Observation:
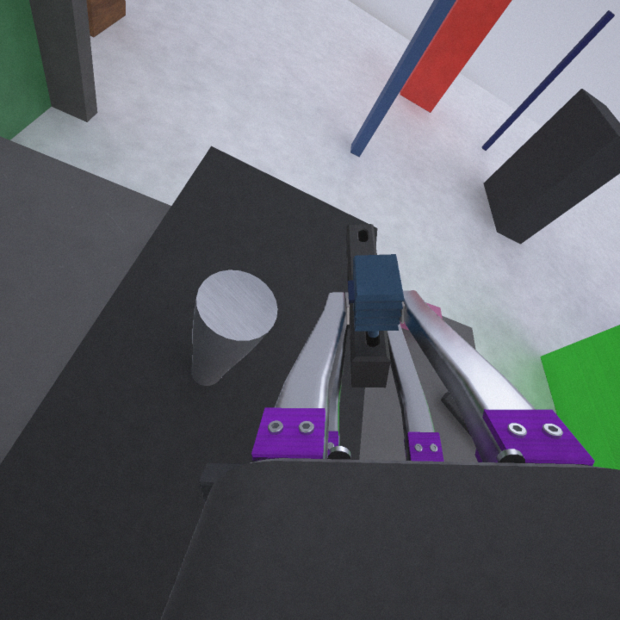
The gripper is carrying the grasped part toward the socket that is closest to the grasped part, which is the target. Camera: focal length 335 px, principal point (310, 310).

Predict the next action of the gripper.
It's lined up and straight, so guide it straight in.

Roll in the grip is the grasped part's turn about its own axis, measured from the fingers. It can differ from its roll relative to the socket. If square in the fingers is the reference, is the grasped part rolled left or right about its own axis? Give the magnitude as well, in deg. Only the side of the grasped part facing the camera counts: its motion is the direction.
0°
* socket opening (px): (372, 335)
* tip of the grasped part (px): (372, 328)
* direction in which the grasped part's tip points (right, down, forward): [0.09, 0.64, 0.76]
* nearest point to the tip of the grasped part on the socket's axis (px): (372, 328)
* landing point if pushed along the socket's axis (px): (372, 335)
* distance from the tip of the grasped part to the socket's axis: 0.0 mm
